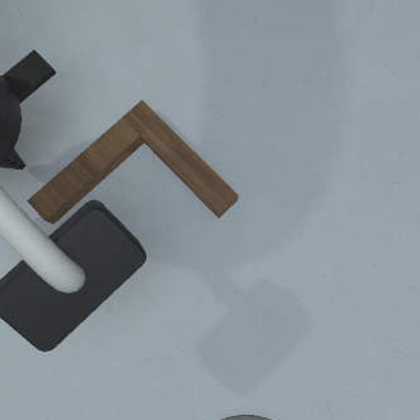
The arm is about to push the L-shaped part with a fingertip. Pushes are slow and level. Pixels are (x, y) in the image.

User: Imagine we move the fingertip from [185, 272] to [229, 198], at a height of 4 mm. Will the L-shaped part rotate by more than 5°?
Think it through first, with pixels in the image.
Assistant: In the image, it goes mostly up.
The center of mass is at [137, 164].
The push's line passes right of the center of mass.
Pushing up, right of the center of mass, turns it counterclockwise.
Answer: Yes
